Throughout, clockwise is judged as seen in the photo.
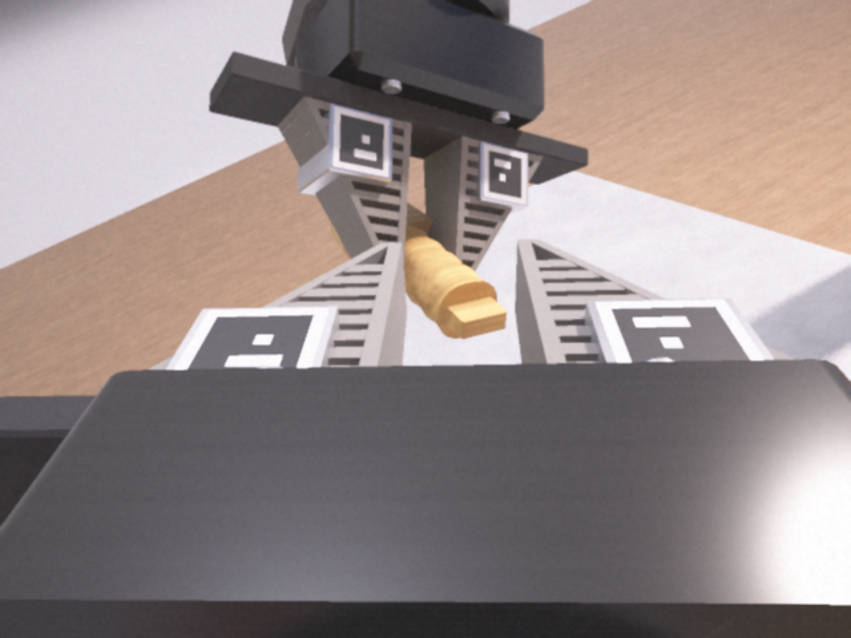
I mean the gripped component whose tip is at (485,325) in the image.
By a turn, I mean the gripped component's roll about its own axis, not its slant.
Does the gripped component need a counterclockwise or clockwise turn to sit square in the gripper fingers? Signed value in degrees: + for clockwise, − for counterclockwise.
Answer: 17
